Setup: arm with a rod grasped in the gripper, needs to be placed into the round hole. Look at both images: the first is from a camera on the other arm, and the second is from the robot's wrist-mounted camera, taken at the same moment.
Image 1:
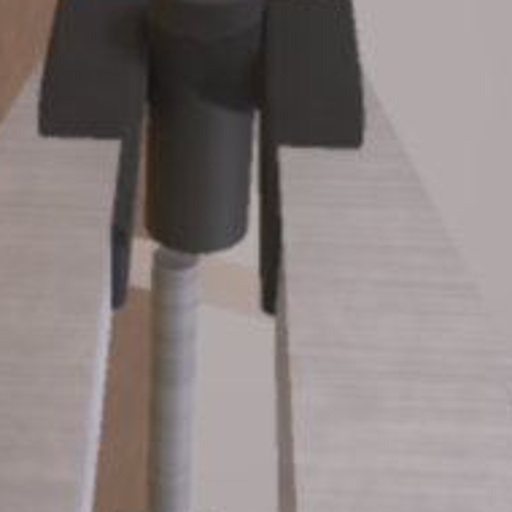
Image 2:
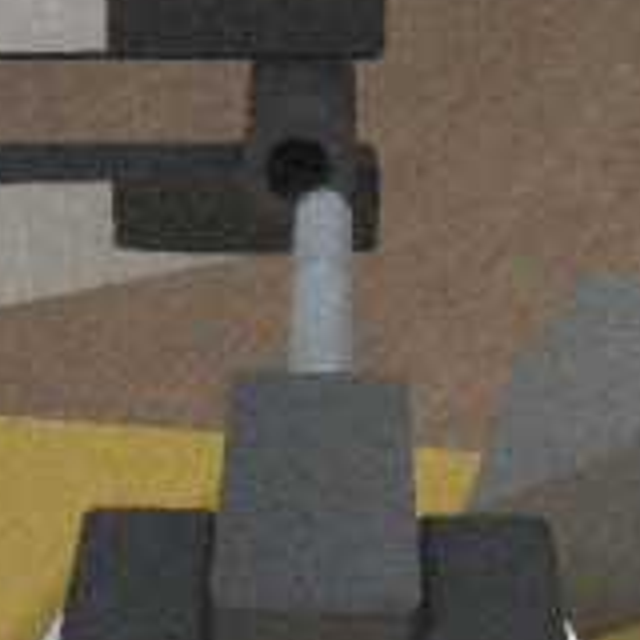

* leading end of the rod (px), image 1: (175, 256)
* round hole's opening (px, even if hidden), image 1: (196, 223)
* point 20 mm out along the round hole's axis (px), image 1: (189, 396)
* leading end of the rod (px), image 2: (323, 217)
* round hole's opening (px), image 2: (298, 170)
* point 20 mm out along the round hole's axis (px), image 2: (293, 272)
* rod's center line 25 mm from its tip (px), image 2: (320, 358)
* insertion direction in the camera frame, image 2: [0.01, -0.57, 0.82]
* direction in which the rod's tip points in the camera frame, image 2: [0.01, -0.57, 0.82]
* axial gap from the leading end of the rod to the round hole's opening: 5 mm
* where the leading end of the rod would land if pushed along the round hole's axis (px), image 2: (324, 192)
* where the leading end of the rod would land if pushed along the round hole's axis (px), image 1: (177, 209)
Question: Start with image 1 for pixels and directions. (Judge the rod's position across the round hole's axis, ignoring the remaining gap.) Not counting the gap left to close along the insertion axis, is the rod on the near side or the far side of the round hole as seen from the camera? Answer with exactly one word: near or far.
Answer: far
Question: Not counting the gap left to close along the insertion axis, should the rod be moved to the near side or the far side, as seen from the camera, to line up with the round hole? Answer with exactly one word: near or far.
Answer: near
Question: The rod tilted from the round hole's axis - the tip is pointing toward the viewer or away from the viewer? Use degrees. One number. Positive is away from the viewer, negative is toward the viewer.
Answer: 0
